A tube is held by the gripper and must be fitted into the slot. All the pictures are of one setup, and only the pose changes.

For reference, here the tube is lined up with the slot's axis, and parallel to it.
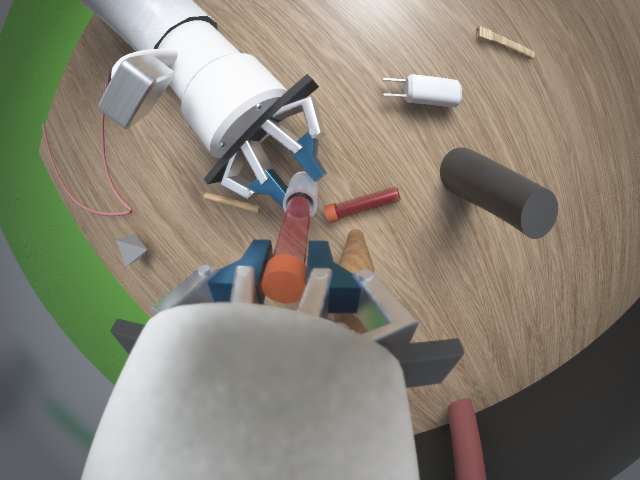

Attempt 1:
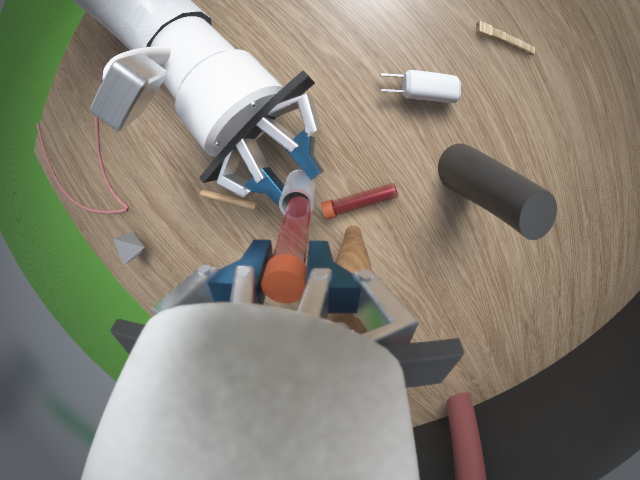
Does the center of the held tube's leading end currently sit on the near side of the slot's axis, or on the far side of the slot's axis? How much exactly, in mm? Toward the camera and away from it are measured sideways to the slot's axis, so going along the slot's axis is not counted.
far side, 0.4 mm
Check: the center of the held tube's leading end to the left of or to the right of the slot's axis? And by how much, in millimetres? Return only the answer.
right, 2.0 mm
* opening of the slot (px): (296, 204)

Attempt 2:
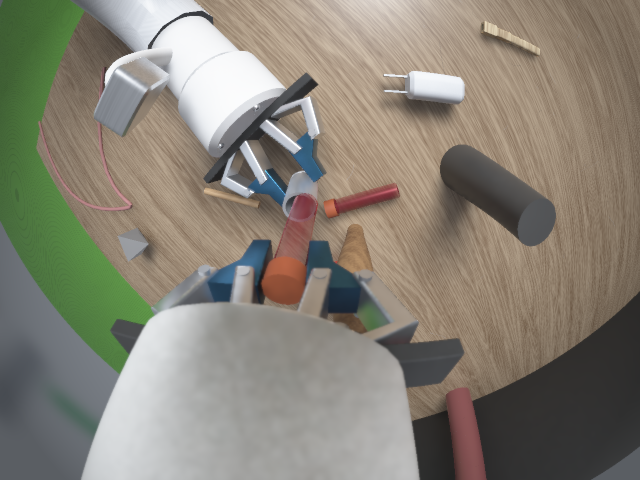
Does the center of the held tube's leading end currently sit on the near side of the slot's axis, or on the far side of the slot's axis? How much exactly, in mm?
near side, 4.9 mm
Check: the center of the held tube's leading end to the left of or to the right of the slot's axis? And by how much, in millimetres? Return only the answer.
right, 3.3 mm
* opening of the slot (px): (299, 207)

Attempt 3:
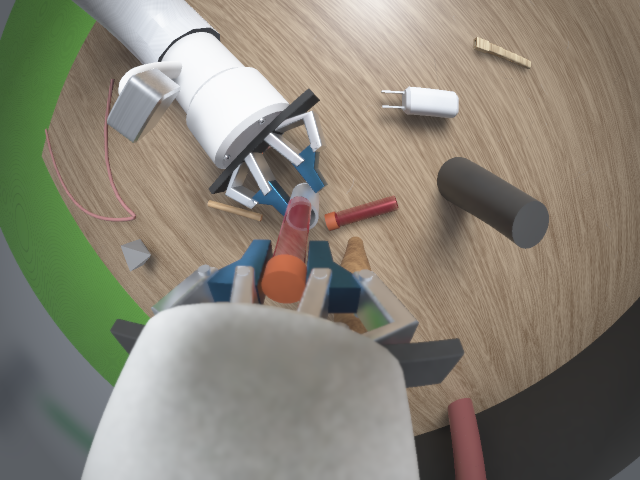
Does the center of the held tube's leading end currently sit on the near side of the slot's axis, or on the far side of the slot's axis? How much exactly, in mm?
near side, 8.9 mm
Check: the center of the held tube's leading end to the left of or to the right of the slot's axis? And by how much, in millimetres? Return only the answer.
left, 2.4 mm
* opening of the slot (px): (301, 216)

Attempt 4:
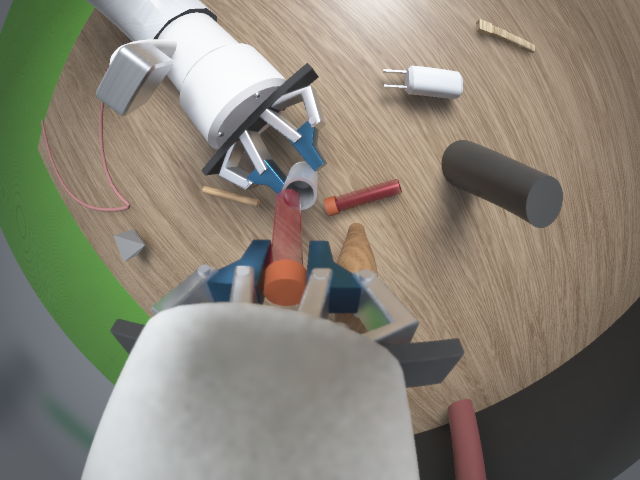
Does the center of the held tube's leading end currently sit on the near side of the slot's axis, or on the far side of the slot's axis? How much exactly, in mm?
far side, 3.5 mm
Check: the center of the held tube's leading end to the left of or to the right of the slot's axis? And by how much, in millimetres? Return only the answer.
left, 5.2 mm
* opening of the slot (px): (299, 194)

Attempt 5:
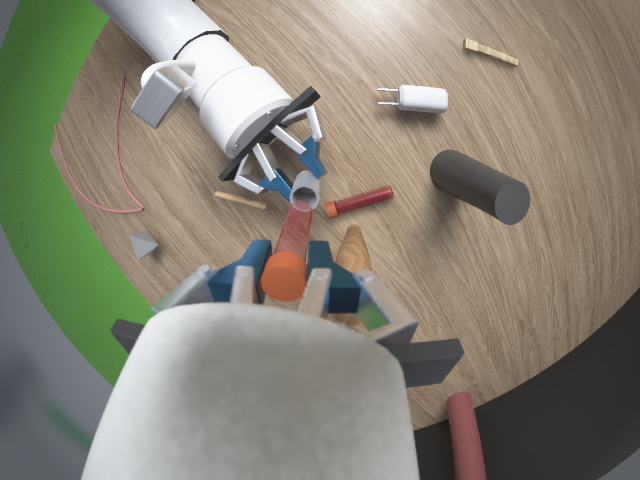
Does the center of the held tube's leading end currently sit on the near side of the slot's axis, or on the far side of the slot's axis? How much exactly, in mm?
near side, 3.4 mm
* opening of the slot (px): (304, 198)

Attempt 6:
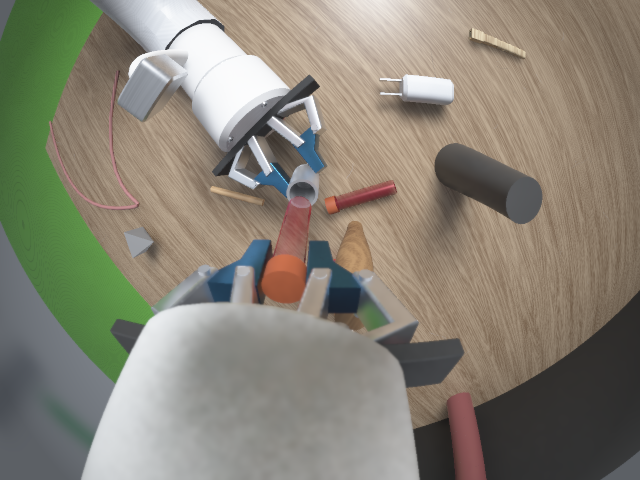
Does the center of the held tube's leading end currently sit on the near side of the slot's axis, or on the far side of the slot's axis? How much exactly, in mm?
far side, 0.5 mm
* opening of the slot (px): (302, 194)

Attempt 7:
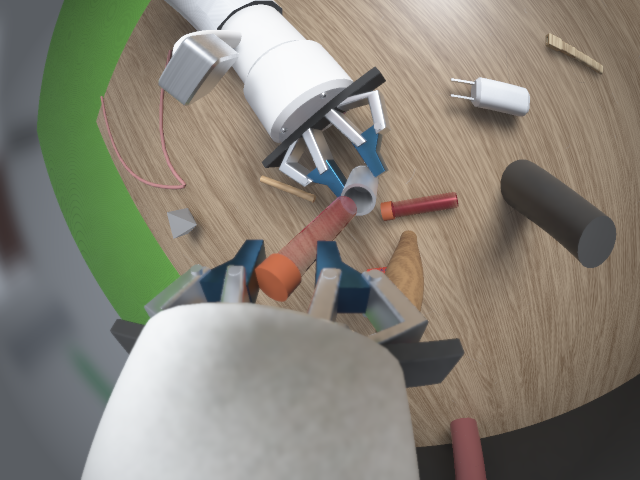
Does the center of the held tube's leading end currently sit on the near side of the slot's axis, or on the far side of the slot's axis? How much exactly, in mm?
far side, 2.7 mm
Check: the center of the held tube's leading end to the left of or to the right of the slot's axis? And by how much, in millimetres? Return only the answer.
left, 5.1 mm
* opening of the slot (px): (358, 200)
